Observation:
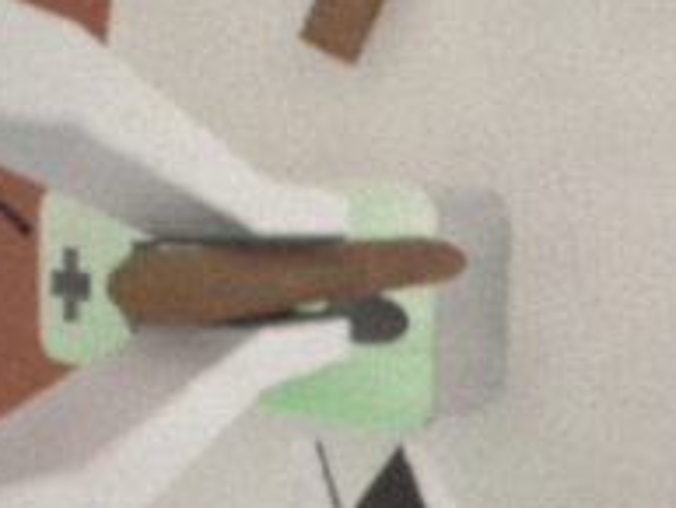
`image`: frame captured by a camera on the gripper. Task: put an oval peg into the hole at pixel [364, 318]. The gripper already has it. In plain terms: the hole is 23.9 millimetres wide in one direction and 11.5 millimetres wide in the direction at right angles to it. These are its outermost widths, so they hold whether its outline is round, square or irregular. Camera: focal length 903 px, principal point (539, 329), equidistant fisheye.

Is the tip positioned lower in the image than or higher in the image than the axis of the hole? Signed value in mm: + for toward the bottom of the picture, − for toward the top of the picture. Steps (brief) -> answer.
Tip at (413, 261), hole at (364, 318)
Gap along the axis ≈ 12.4 mm
Pushed straight in, it lands at (449, 259)
Its miss has a component of 50.8 px toward the top of the picture
Scale that way ≈ 4.88 px/mm
Offset = 50.8 / 4.88 = 10.4 mm
Answer: -10.4
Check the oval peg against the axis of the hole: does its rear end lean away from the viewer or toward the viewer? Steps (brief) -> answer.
If it were straight, the oval peg would be seen about 36° from end-on
It's seen about 24° from end-on
Its rear end leans 36 - 24 = 12° toward the viewer, so its tip points away from the viewer
Answer: Toward
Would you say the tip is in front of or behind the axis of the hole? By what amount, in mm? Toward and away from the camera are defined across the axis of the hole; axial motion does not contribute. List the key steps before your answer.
Tip at (413, 261), hole at (364, 318)
Gap along the axis ≈ 12.4 mm
Pushed straight in, it lands at (449, 259)
Its miss has a component of 90.0 px toward the viewer
Scale that way ≈ 3.93 px/mm
Offset = 90.0 / 3.93 = 22.9 mm
Answer: In front, 22.9 mm
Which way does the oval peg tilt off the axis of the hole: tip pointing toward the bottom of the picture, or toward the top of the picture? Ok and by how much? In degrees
Up, 2 deg
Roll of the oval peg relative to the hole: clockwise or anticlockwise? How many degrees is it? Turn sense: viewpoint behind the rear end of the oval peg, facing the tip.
Anticlockwise, 3 deg
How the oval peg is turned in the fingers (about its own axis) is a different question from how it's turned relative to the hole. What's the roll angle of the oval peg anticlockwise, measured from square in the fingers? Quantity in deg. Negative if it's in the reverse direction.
0
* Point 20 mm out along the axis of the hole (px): (301, 326)
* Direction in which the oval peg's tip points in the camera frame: [0.28, -0.11, 0.95]
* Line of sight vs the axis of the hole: 39 deg
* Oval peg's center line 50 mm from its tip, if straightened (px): (212, 271)
